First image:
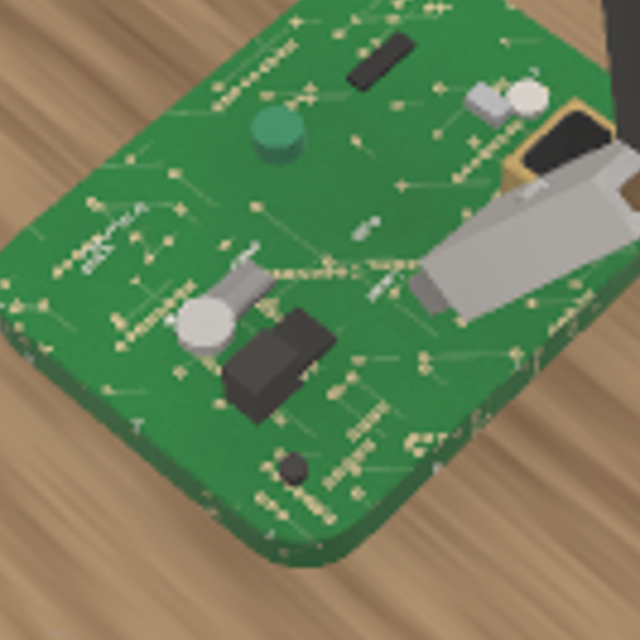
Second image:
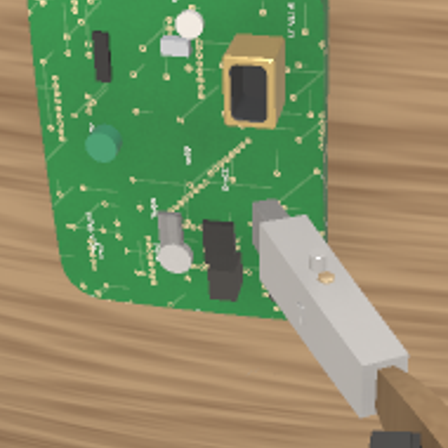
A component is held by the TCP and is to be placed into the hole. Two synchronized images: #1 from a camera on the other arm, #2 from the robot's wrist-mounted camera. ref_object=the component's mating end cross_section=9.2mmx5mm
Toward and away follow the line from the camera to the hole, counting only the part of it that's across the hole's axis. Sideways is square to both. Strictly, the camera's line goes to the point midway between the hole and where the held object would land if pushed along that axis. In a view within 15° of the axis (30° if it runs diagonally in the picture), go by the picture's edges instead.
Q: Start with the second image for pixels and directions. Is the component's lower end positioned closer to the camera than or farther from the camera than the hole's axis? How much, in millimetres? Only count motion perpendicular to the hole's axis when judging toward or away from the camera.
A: Farther, 22.2 mm
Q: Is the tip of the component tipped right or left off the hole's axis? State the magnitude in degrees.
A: Left, 28.3 degrees
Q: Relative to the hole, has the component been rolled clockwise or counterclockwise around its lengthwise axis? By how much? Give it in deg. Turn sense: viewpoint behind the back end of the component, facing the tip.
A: Clockwise, 2.2 degrees
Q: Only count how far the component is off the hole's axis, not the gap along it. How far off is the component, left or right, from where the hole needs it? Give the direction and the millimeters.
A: 10.9 mm right
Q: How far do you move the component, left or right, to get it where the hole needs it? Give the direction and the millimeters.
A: 10.9 mm left
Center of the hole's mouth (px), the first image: x=567, y=148
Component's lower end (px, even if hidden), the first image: x=445, y=277
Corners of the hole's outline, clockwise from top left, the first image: x=518, y=160, x=575, y=108, x=615, y=136, x=558, y=189
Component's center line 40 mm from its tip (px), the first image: x=604, y=200
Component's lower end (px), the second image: x=264, y=220
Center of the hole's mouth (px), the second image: x=248, y=93
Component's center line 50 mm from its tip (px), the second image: x=385, y=388
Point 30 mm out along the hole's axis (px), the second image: x=207, y=180
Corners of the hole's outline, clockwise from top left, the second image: x=230, y=65, x=265, y=67, x=266, y=122, x=232, y=119
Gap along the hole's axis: 2.1 mm
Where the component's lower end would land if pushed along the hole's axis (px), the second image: x=266, y=214
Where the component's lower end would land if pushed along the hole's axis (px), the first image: x=444, y=287
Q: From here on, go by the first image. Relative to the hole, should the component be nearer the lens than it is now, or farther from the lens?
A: Farther
